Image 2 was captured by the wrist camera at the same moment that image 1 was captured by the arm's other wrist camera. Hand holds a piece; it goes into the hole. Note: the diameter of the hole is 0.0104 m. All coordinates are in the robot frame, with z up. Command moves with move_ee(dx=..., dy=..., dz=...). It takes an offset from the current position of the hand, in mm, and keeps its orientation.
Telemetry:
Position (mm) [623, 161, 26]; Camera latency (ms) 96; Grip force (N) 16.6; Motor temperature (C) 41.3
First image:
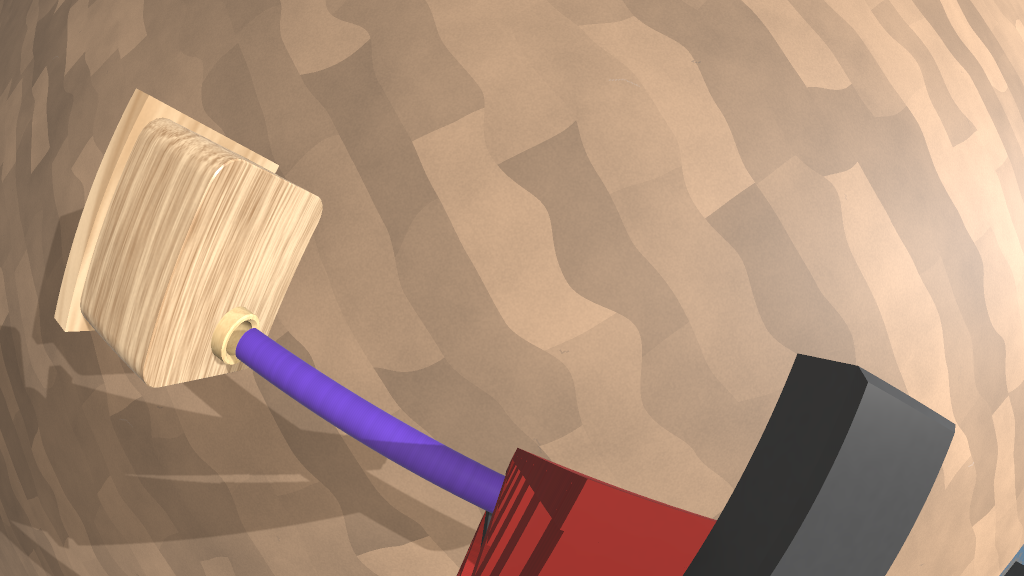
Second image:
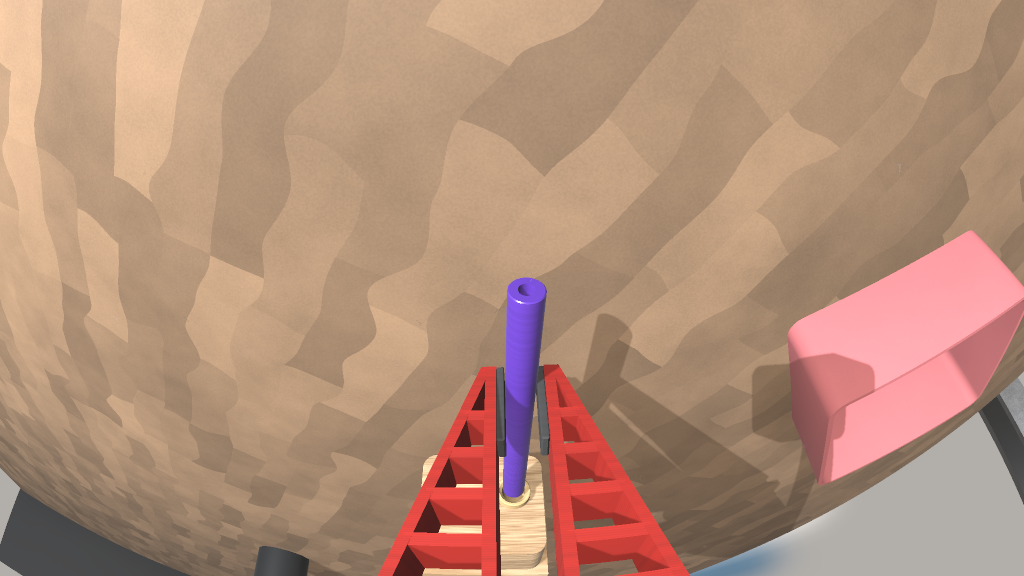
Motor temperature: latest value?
41.3 C
